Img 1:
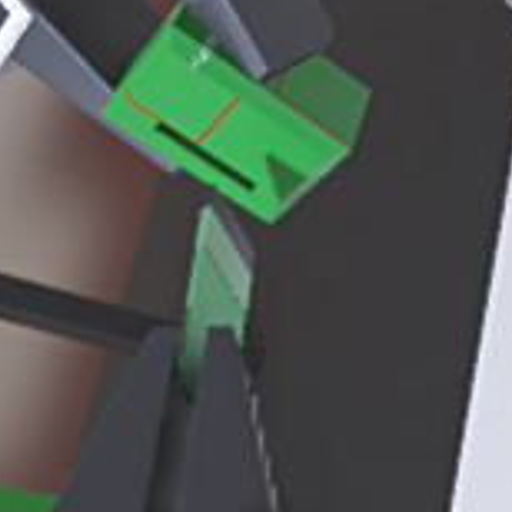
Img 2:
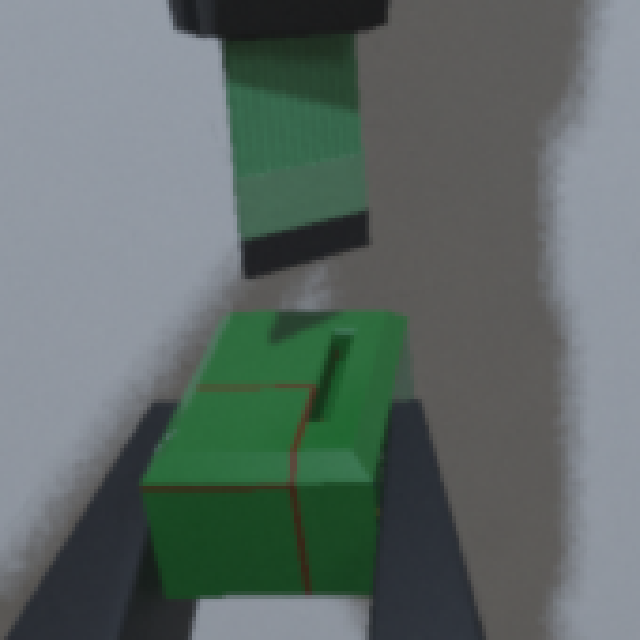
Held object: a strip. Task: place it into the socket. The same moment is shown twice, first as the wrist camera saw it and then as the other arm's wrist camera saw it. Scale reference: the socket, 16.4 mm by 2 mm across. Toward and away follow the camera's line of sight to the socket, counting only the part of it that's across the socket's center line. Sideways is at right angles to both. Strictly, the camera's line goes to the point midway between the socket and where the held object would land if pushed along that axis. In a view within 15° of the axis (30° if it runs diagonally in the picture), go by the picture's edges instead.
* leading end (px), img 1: (231, 220)
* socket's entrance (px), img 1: (207, 158)
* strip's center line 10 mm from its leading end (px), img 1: (222, 279)
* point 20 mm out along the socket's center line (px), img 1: (157, 259)
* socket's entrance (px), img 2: (330, 372)
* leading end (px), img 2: (309, 260)
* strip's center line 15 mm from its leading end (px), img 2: (297, 114)
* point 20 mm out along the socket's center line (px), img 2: (309, 192)
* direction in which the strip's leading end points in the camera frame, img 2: [0.01, 0.95, 0.30]
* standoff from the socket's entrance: 10 mm
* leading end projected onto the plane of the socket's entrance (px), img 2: (319, 340)
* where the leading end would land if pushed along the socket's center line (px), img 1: (251, 174)

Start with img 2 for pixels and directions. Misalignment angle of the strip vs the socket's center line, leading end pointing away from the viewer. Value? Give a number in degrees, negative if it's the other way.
-12

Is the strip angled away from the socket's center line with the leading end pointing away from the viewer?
no

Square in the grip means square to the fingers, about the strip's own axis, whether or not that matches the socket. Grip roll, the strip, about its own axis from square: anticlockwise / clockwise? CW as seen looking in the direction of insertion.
anticlockwise

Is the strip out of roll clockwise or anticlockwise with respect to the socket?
clockwise

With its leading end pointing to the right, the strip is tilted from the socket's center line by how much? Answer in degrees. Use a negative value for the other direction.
-2

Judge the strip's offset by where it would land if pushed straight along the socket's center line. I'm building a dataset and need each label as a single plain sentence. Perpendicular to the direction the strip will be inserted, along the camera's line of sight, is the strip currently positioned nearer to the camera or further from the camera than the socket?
It is positioned further from the camera.

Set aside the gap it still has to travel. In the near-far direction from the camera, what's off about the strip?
It's too far from the camera.
